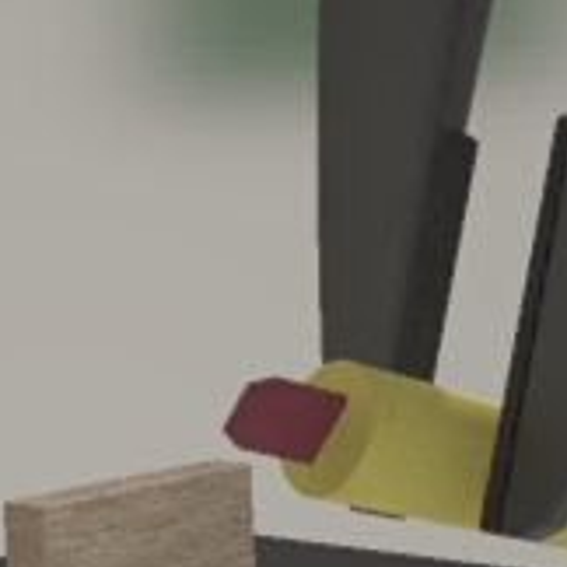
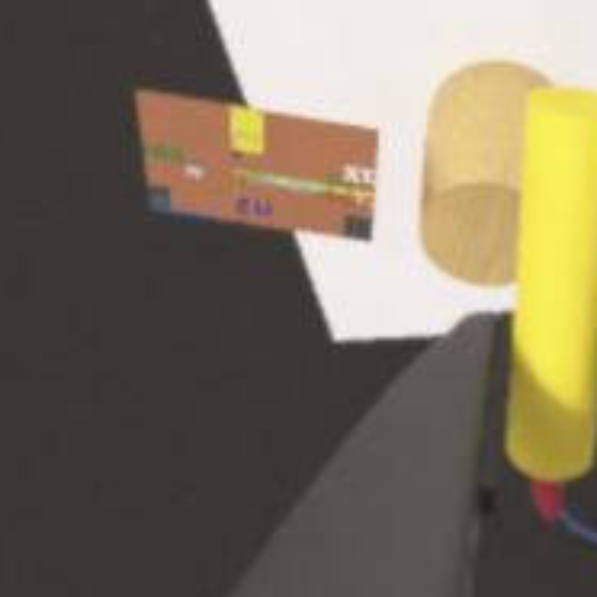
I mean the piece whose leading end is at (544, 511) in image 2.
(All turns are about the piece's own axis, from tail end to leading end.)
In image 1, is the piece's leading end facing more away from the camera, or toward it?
toward
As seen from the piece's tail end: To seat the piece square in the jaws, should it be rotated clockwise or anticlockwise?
clockwise
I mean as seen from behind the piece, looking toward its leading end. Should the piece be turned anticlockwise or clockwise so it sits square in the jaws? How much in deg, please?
clockwise, 28°
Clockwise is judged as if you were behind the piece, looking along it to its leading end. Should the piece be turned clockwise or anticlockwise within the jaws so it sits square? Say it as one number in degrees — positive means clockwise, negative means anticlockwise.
+28
